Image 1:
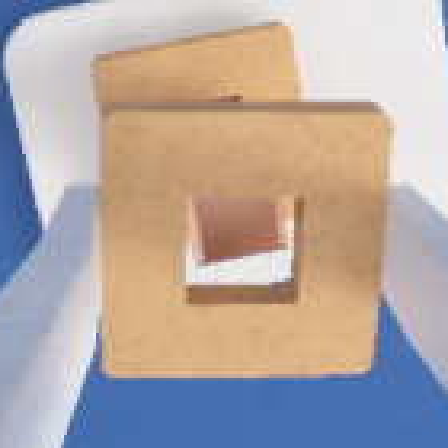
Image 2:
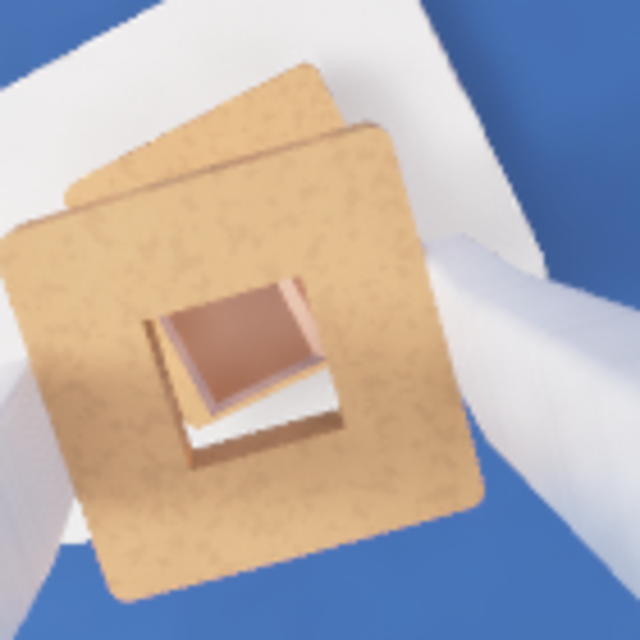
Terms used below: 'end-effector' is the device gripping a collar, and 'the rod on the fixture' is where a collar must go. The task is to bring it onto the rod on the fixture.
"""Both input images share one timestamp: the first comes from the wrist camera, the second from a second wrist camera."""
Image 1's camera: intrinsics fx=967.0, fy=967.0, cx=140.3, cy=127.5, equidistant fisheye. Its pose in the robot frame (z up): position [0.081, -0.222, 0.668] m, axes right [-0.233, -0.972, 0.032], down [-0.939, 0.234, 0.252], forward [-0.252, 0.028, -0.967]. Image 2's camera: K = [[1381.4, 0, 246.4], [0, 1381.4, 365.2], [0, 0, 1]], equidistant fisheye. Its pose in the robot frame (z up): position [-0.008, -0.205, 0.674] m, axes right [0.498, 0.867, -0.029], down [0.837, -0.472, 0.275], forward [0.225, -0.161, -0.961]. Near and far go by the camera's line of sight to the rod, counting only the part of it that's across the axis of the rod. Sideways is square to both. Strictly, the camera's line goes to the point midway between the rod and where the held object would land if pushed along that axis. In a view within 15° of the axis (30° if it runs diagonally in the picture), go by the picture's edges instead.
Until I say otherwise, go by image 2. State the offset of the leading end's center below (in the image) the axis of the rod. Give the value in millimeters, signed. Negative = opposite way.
+0.4
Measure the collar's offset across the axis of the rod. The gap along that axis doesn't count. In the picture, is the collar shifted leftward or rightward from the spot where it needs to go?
It's shifted rightward.
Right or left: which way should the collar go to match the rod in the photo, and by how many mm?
Left, 0.9 mm
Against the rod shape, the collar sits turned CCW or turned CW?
CW
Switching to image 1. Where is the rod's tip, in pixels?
(236, 217)
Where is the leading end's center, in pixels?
(239, 233)
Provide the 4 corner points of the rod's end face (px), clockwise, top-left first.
(190, 188), (269, 172), (280, 245), (204, 260)
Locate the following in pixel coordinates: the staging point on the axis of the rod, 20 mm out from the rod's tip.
(253, 264)
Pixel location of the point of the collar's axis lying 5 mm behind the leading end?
(242, 245)
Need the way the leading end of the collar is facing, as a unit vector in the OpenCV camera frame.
[0.00, -0.26, 0.97]
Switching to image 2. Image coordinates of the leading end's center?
(244, 356)
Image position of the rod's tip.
(239, 331)
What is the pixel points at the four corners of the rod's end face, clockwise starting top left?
(163, 307), (263, 256), (315, 354), (215, 403)
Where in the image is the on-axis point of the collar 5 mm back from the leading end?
(244, 368)
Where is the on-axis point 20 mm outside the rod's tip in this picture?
(232, 380)
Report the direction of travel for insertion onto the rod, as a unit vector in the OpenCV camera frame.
[0.03, -0.27, 0.96]
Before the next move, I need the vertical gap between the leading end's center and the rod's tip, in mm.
9.2 mm
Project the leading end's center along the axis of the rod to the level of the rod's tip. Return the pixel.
(247, 335)
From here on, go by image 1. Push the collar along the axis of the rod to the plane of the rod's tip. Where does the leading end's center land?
(231, 213)
